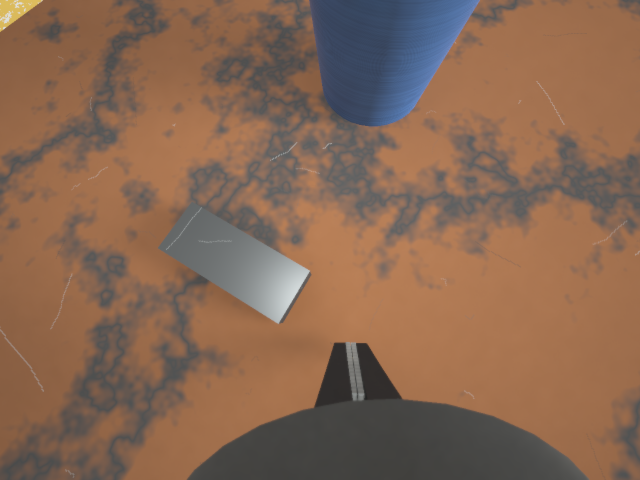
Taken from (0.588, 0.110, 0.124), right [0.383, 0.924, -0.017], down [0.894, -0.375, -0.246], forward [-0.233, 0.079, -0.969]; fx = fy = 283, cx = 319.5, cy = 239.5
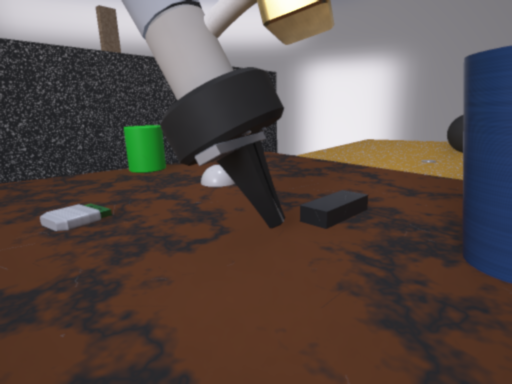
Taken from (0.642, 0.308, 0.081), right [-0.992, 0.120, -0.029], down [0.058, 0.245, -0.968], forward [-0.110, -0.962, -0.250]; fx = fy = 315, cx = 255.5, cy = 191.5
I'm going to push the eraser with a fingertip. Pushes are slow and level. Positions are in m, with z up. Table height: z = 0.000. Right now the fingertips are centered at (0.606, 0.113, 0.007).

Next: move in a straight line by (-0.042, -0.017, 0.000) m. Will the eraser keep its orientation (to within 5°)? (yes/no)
no

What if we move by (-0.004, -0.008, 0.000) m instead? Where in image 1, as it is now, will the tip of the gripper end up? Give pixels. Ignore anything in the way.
(326, 350)
